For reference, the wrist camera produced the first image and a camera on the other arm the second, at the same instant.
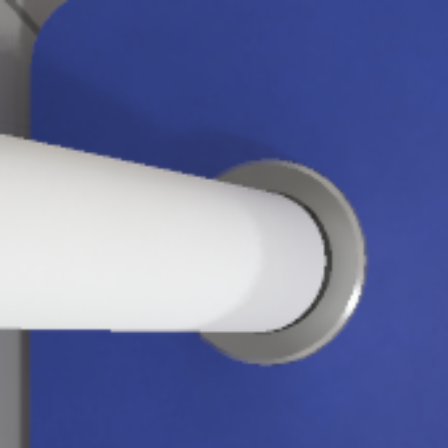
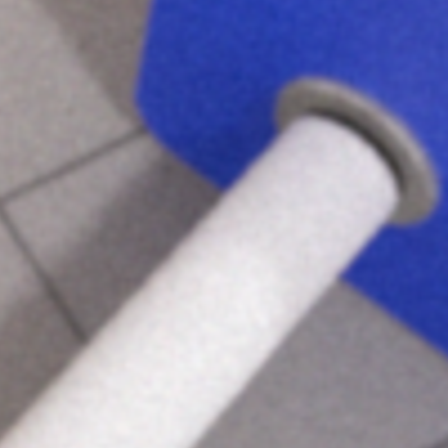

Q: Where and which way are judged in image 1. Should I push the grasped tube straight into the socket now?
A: Yes. It's lined up and straight, so slide it straight in.
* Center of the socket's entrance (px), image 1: (263, 261)
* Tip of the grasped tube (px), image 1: (257, 261)
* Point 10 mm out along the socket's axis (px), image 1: (218, 256)
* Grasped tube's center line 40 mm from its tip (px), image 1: (32, 236)
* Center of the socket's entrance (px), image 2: (349, 156)
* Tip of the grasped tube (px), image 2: (340, 168)
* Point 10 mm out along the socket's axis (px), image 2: (284, 230)
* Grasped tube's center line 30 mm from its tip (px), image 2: (131, 403)
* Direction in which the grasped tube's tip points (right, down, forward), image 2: [0.68, -0.59, 0.43]
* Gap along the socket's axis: 2 mm
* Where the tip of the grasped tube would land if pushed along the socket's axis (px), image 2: (350, 156)
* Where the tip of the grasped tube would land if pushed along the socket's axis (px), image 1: (264, 262)
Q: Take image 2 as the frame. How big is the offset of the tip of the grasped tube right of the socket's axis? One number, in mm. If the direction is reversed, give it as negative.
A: 0
